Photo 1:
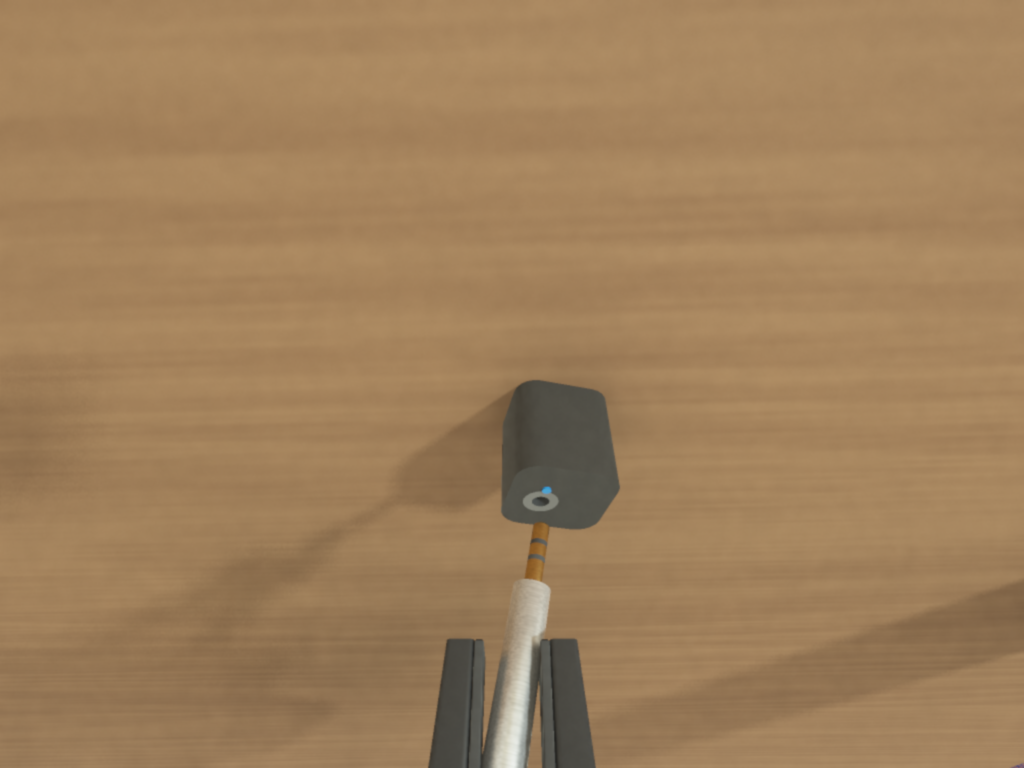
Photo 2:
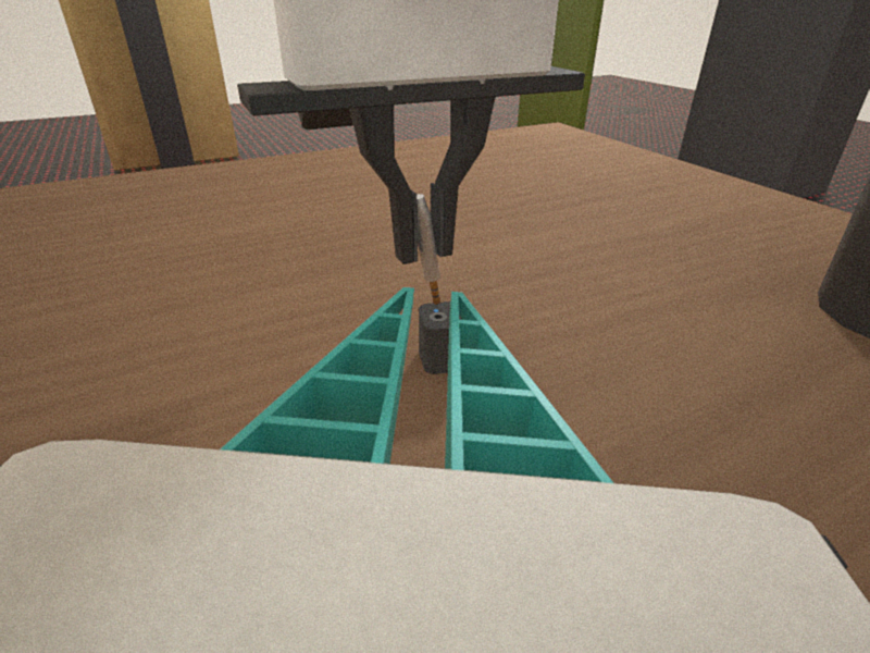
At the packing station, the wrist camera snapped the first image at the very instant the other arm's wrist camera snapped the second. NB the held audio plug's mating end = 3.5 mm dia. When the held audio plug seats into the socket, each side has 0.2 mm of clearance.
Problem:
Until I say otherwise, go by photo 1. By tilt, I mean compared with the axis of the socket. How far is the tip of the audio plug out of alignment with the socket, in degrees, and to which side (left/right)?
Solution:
10 degrees, right

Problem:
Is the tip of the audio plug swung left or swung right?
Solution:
It's swung right.

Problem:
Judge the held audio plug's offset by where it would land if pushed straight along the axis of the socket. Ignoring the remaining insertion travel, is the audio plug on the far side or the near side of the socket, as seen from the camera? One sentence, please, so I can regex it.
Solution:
It is on the near side.

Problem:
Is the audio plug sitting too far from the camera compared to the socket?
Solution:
No
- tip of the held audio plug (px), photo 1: [541, 524]
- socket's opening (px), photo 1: [540, 501]
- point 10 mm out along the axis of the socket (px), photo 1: [542, 542]
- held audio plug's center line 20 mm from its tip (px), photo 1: [527, 618]
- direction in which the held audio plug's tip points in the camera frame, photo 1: [0.18, -0.70, 0.69]
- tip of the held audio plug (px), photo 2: [437, 303]
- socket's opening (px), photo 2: [438, 316]
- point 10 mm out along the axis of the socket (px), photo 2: [438, 297]
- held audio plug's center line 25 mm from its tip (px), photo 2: [428, 255]
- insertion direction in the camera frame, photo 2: [-0.01, 0.84, 0.55]
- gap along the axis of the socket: 6.5 mm
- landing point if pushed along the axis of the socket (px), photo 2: [437, 315]
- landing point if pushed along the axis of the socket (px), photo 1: [540, 498]
